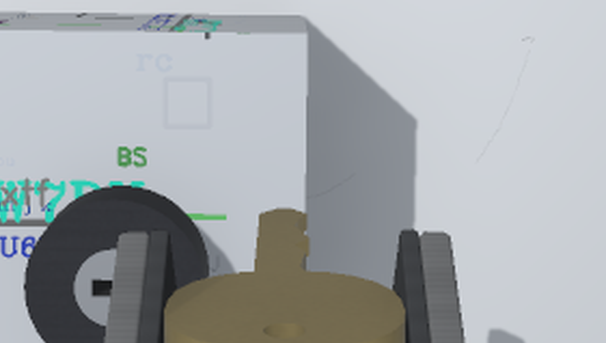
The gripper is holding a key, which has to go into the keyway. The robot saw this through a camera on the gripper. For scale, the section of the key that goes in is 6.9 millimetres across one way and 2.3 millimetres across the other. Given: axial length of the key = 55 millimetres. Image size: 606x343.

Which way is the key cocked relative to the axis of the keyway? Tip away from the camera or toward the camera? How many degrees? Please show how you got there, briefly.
If it were straight, the key would be seen about 16° from end-on
It's seen about 14° from end-on
Its tail end leans 16 - 14 = 2° toward the camera, so its tip points away from the camera
Answer: away, 2°
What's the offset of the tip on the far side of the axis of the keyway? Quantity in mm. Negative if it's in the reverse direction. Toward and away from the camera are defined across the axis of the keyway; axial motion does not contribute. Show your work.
Tip at (284, 216), keyway at (114, 288)
Gap along the axis ≈ 19.6 mm
Pushed straight in, it lands at (284, 182)
Its miss has a component of 146.8 px toward the camera
Scale that way ≈ 6.11 px/mm
Offset = 146.8 / 6.11 = 24.0 mm
Answer: -24.0
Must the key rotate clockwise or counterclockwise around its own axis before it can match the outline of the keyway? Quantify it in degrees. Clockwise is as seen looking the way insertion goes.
clockwise, 1°
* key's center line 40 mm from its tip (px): (284, 310)
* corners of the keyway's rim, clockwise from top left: (91, 279), (137, 280), (137, 297), (91, 296)
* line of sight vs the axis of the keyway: 21°
